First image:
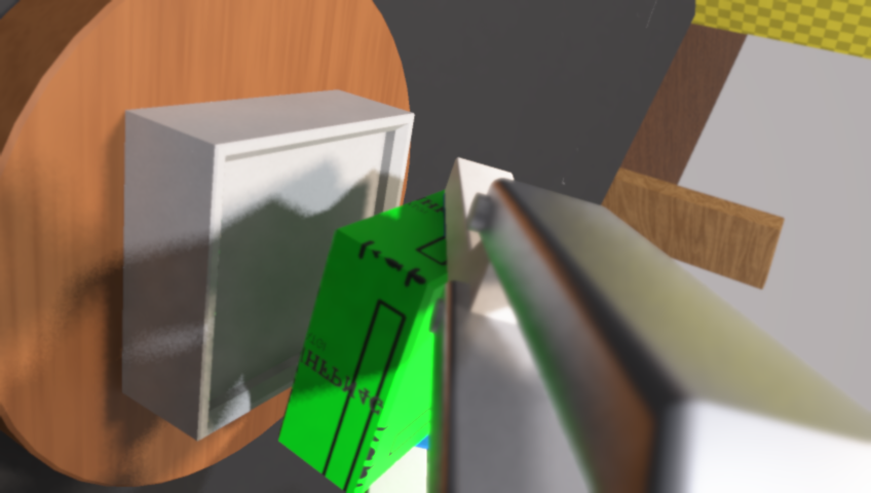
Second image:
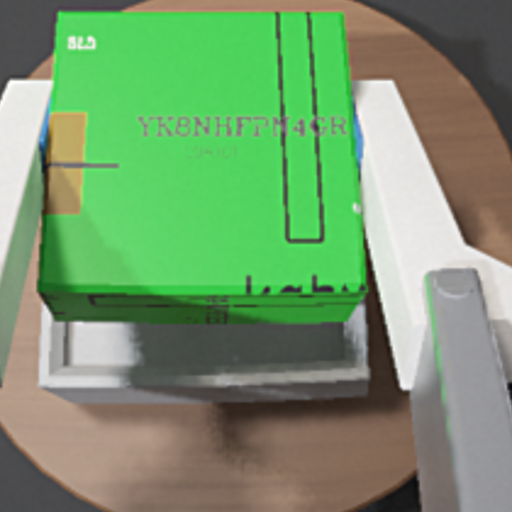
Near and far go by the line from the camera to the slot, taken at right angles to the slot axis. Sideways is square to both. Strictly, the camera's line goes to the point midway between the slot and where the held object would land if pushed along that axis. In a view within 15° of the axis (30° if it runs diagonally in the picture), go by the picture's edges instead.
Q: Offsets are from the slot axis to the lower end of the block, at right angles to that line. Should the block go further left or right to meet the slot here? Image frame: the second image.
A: left

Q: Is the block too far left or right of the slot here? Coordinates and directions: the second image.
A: right

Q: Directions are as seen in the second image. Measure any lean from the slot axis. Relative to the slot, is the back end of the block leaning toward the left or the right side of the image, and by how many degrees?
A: Toward the right side, 8 degrees

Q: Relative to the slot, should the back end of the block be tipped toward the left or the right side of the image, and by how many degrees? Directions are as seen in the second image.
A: Toward the left side, 8 degrees
